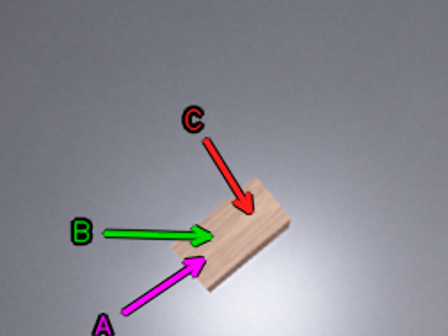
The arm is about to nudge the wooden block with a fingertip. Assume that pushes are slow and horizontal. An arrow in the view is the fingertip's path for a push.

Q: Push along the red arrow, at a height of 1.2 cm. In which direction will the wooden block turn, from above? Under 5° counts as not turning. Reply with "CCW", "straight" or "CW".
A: CW
